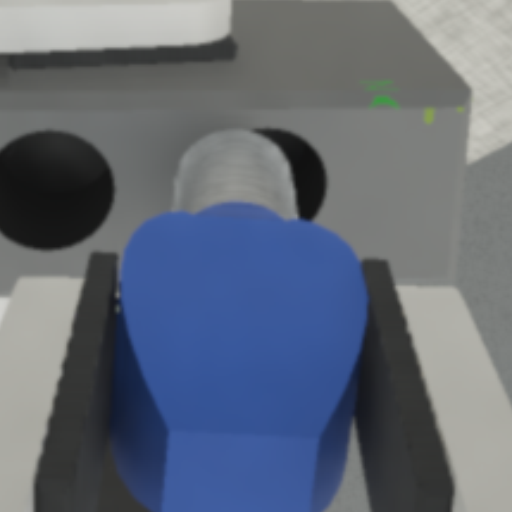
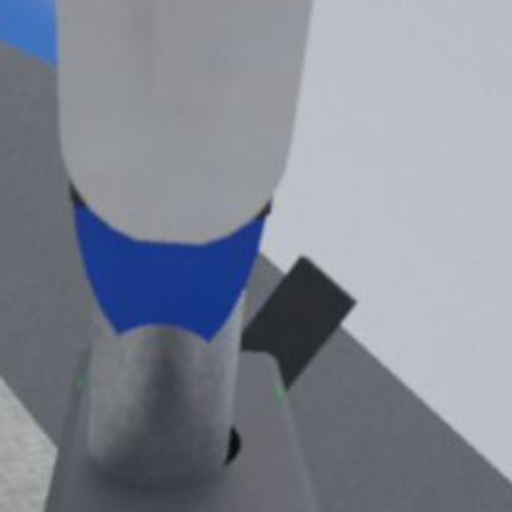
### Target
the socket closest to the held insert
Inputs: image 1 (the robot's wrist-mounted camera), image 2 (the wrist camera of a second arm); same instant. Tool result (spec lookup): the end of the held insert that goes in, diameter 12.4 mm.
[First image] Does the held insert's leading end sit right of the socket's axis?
No
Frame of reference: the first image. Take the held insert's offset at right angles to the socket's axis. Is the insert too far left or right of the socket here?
left
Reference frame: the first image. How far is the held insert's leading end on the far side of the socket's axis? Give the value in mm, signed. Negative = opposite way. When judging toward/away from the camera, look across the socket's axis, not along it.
-1.9
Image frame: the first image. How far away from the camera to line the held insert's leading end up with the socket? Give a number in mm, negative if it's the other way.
1.9
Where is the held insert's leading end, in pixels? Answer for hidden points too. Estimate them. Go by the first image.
(233, 181)
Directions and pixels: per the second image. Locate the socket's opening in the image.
(169, 438)
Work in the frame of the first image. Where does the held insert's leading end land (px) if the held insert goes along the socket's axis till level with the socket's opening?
(233, 179)
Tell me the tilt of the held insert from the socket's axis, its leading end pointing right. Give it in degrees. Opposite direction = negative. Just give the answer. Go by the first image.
5
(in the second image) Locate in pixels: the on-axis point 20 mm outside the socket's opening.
(180, 234)
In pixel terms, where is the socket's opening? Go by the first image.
(265, 187)
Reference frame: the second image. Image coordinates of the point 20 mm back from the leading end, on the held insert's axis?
(171, 245)
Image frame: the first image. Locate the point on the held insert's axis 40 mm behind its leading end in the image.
(238, 439)
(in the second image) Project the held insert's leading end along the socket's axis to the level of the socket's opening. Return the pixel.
(158, 457)
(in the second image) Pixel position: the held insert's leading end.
(158, 451)
